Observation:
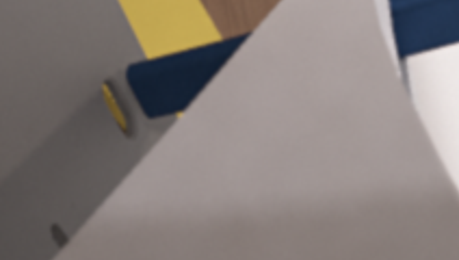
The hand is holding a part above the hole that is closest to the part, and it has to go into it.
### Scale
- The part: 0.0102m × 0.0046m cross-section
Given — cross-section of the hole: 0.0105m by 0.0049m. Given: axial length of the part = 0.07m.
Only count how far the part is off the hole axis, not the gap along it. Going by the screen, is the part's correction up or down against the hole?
The correction is down on the screen.
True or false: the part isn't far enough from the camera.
False
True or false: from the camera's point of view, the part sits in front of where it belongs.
False
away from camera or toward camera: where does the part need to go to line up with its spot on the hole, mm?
toward camera, 3.0 mm
